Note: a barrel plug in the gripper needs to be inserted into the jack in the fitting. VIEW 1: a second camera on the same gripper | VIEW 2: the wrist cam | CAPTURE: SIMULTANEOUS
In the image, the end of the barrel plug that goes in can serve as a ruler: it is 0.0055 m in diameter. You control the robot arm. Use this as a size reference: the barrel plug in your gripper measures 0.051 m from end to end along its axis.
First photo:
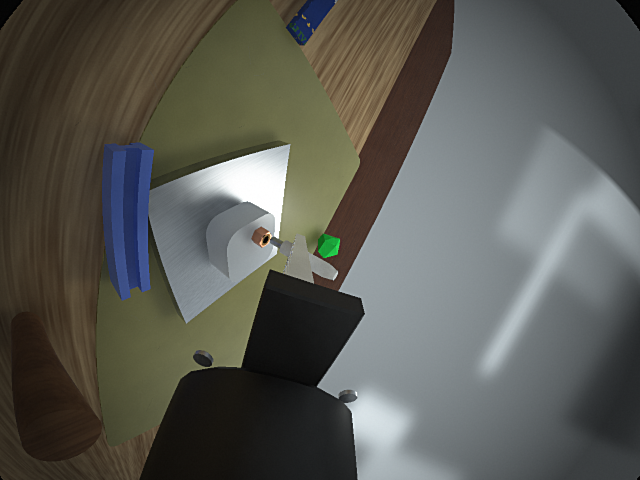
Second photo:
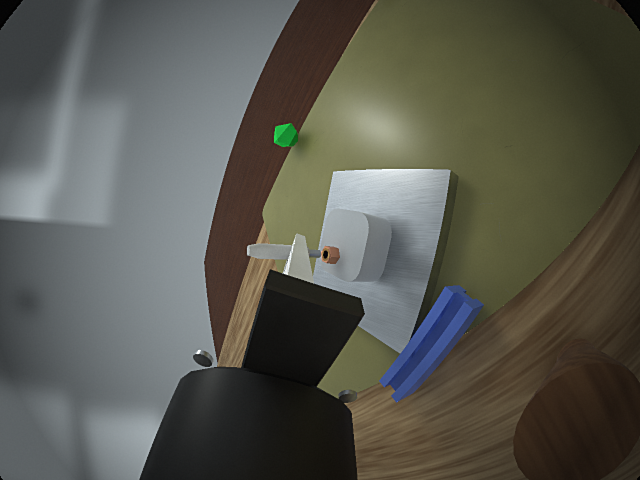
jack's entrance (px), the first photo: (265, 239)
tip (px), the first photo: (271, 239)
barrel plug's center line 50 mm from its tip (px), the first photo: (334, 275)
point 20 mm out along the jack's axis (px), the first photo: (288, 254)
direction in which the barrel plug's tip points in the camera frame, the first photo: [-0.83, -0.45, 0.32]
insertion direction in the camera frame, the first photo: [-0.82, -0.48, 0.30]
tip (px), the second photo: (319, 253)
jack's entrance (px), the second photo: (325, 254)
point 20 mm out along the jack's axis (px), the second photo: (300, 252)
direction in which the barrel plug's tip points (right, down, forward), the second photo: [0.83, 0.04, 0.55]
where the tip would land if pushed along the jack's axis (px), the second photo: (323, 254)
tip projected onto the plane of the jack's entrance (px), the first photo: (268, 237)

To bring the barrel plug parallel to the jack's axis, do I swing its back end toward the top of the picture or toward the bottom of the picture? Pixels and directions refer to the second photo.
up

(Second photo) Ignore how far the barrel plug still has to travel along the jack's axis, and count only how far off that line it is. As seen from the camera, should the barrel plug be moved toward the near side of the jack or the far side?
near

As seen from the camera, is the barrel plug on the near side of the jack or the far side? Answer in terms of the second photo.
far
